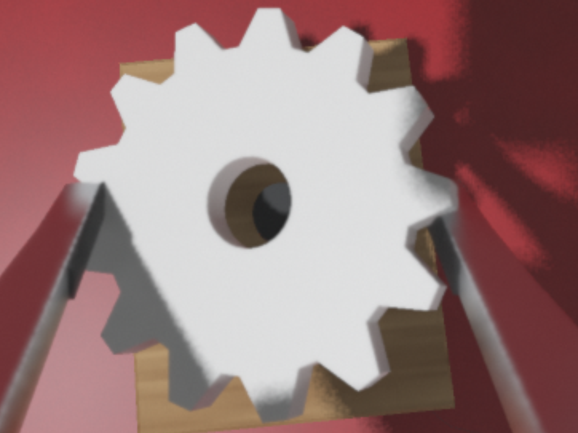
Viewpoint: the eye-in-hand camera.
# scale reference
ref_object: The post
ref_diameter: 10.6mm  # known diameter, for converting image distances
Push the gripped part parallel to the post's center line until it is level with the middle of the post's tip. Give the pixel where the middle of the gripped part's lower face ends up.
(264, 213)

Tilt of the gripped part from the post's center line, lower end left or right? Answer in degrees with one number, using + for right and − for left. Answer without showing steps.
+18

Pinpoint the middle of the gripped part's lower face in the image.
(265, 207)

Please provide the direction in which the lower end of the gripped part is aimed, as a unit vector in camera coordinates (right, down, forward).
[0.31, 0.32, 0.90]

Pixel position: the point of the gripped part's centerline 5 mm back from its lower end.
(254, 203)

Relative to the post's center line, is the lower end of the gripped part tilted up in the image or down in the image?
Down

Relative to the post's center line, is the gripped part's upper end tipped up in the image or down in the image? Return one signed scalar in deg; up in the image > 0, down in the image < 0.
+3

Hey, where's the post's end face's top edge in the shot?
(282, 182)

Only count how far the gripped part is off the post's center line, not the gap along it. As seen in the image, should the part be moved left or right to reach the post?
Right

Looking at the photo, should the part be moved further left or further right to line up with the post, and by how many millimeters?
Further right, 3.1 mm

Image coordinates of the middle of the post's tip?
(282, 213)

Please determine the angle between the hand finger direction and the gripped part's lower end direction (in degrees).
34

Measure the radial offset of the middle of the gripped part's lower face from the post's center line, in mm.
3.1
